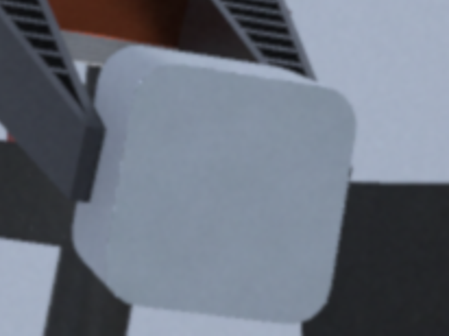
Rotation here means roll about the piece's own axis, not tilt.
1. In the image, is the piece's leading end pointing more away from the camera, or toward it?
Toward
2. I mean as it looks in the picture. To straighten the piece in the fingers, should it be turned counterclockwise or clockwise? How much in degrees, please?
0°
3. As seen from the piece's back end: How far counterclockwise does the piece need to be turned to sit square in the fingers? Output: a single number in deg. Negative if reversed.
0
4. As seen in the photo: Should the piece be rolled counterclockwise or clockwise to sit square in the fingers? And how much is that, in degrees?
0°
